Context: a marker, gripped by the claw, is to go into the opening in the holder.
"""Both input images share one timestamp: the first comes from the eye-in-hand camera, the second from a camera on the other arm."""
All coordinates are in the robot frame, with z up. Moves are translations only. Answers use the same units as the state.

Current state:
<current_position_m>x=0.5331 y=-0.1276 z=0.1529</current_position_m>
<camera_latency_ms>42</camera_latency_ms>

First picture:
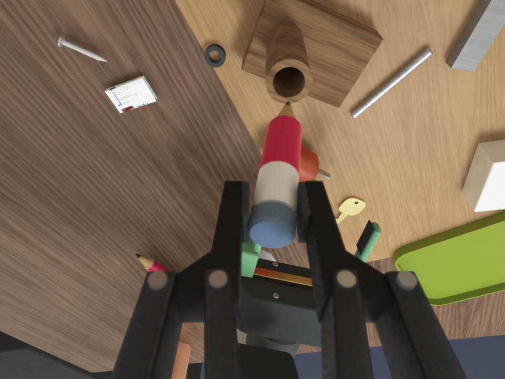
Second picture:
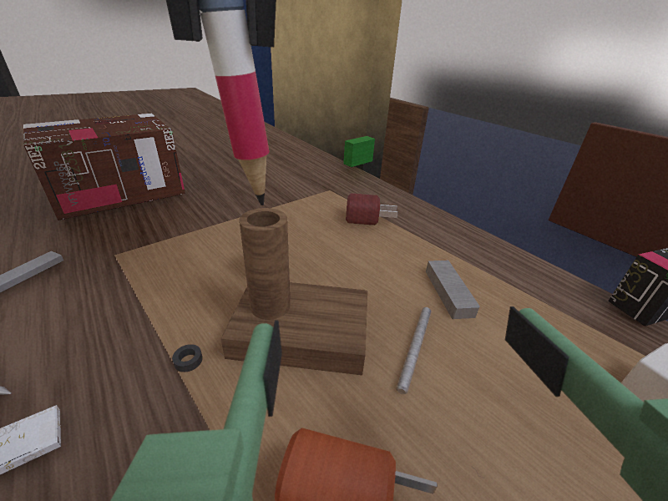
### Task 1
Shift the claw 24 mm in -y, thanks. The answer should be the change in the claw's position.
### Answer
x=0.0000 y=-0.0240 z=0.0000
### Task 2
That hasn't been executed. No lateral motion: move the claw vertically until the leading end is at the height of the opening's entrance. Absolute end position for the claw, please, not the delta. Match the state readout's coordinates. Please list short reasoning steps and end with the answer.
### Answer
Now at x=0.5331 y=-0.1276 z=0.1529
Move by x=0.0000 y=0.0000 z=-0.0107
x: 0.5331 + 0.0000 = 0.5331
y: -0.1276 + 0.0000 = -0.1276
z: 0.1529 - 0.0107 = 0.1422
Answer: x=0.5331 y=-0.1276 z=0.1422
